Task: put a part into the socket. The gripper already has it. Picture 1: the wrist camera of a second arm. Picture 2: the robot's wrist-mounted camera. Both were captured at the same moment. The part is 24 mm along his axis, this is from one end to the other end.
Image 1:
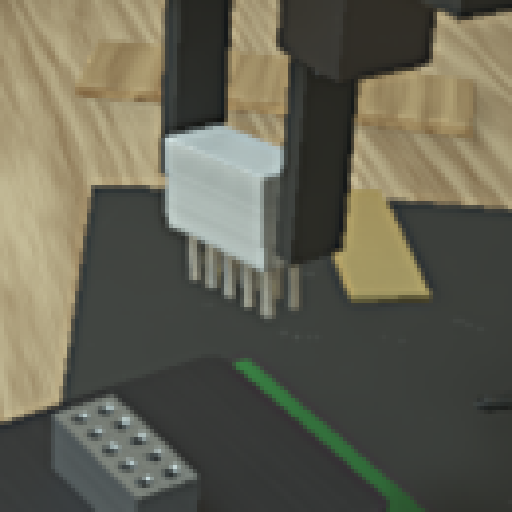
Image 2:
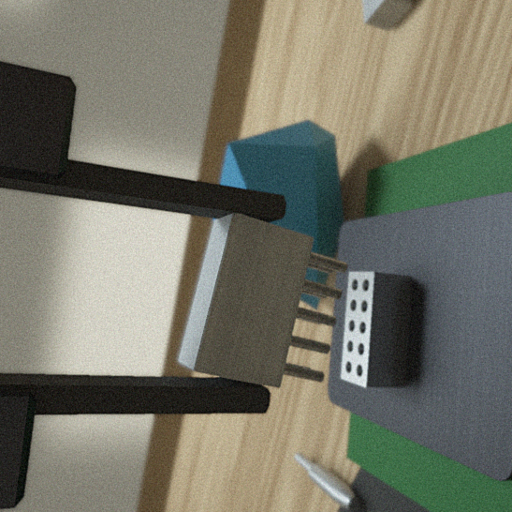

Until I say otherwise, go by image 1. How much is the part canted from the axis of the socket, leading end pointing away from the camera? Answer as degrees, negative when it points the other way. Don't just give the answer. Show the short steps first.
If it were straight, the part would be seen about 60° from end-on
It's seen about 68° from end-on
Its tail end leans 68 - 60 = 8° away from the camera, so its leading end points towards the camera
Final answer: -8
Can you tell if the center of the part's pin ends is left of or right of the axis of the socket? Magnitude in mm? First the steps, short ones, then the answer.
Leading end at (244, 291), socket at (124, 444)
Gap along the axis ≈ 21.1 mm
Pushed straight in, it lands at (237, 398)
Its miss has a component of 111.3 px right
Scale that way ≈ 6.05 px/mm
Offset = 111.3 / 6.05 = 18.4 mm
Final answer: 18.4 mm right
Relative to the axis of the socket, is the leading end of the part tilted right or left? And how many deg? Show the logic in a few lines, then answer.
Leading end at (244, 291)
20 mm back along its center line: (241, 175)
If it were straight, that would be at (251, 182)
The difference has a component of 9.8 px left
At about 6.43 px/mm, that's 9.8 / 6.43 = 1.5 mm
Its tail end leans asin(1.5 / 20) = 4° that way, so its leading end points right
Final answer: 4° right
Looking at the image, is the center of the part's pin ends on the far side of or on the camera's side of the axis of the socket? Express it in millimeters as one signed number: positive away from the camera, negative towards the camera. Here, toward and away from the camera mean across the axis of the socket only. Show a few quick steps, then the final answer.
Image 1: leading end at (244, 291), socket at (124, 444)
Image 2: leading end at (326, 320), socket at (357, 326)
Let g be the gap along the axis, d the offset away from image 1's camera, and s the offset to the right in image 1
s ≈ 18.4 mm
In image 1 it looks 25.4 mm out along the axis: 0.81 g + 0.58 d - 0.02 s = 25.4
In image 2 it looks 5.7 mm out along the axis: 0.85 g - 0.31 d - 0.42 s = 5.7
Solving: g = 21.2 mm, d = 14.8 mm
Final answer: 14.8
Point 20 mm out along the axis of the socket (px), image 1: (126, 340)
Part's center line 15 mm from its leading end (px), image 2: (254, 302)
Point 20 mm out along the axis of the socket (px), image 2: (282, 321)
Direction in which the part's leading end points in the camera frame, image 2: [0.88, 0.27, 0.38]
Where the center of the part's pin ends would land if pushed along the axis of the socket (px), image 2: (418, 327)
